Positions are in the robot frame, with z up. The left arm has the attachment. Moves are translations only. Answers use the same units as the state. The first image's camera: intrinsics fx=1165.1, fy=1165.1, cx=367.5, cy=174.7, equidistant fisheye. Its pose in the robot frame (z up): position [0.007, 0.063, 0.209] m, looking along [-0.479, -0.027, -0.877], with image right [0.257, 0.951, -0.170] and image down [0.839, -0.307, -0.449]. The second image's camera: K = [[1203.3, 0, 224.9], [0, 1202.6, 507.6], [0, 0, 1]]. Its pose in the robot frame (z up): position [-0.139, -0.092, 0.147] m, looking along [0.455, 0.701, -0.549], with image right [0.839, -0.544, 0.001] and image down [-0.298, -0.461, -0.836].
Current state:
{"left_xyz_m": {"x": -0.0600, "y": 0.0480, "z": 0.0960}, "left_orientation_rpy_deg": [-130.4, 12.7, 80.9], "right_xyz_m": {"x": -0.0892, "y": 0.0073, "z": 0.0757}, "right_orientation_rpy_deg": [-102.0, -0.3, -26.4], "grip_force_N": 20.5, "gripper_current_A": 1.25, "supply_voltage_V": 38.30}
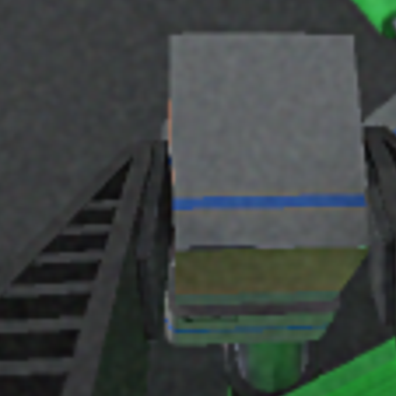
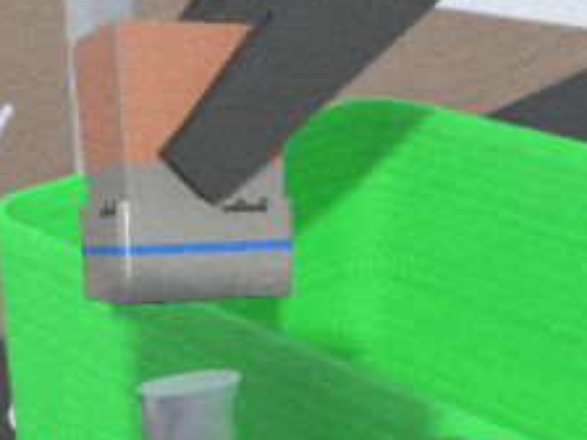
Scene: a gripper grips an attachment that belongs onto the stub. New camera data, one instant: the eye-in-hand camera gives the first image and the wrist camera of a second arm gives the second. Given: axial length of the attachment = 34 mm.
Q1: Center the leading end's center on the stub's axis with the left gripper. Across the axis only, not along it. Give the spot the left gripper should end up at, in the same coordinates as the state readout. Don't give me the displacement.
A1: {"x": -0.0593, "y": 0.0507, "z": 0.0954}
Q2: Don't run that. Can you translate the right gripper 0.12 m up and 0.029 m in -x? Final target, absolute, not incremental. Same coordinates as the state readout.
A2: {"x": -0.1182, "y": 0.0073, "z": 0.1957}
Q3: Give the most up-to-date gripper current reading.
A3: 1.25 A
